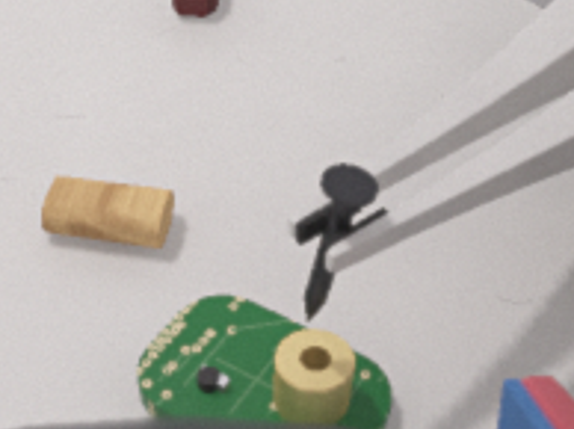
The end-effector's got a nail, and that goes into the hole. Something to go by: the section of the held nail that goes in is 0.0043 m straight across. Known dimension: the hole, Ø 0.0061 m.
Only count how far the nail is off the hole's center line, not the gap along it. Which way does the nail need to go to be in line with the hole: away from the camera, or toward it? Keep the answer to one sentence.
It needs to go toward the camera.
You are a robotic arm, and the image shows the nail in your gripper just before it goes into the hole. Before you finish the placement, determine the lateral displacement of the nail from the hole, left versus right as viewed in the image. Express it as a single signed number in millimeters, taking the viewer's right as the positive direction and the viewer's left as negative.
-2.1 mm
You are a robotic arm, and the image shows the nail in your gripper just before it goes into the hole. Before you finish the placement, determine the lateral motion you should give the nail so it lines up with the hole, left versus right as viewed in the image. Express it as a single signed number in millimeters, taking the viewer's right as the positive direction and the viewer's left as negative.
+2.1 mm
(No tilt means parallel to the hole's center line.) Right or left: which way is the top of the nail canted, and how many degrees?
Right, 8 degrees
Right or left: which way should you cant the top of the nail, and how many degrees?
Left, 8 degrees
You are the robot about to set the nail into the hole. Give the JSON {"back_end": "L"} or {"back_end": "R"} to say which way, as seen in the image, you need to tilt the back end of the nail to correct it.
{"back_end": "L"}
